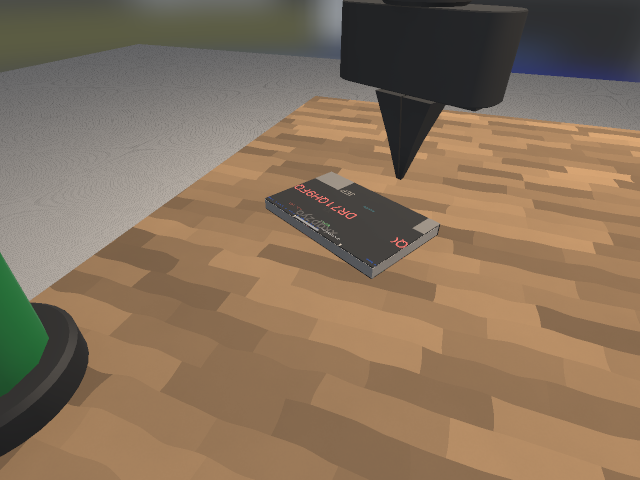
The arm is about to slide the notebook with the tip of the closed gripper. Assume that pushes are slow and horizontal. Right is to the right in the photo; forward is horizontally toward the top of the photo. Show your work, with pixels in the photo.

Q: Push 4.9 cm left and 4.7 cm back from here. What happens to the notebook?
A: Center of mass: [347, 215]
Path: [399, 178] to [355, 200]
Looking along the push, its line passes 1.2 cm right of the center of mass.
Pushing on the right turns it counterclockwise.
Answer: It slides, and turns counterclockwise by about 5° (seen from above).
